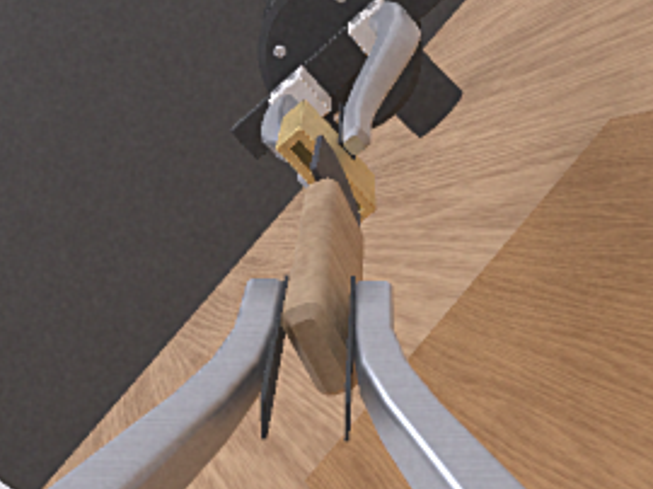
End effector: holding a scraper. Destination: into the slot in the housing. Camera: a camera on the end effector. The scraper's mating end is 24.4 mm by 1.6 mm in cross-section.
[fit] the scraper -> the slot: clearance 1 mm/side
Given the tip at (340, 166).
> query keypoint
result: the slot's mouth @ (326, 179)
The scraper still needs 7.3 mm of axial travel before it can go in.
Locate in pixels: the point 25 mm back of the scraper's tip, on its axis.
(336, 202)
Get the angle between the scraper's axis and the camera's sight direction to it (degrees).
20
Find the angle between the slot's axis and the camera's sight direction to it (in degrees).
21
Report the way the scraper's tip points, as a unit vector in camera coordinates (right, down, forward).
[0.01, -0.47, 0.88]
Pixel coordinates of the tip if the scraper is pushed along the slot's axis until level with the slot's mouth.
(340, 157)
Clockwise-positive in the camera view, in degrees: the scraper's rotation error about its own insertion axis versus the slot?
17°
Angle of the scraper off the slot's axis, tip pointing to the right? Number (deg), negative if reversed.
1
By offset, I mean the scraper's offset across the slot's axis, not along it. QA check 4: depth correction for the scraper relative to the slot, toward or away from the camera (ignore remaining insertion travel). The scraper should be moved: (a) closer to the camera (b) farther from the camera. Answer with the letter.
b
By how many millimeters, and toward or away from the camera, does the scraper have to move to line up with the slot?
7 mm away from the camera.
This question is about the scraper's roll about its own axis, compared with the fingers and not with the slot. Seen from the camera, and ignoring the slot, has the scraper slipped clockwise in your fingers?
No
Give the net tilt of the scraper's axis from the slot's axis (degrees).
1
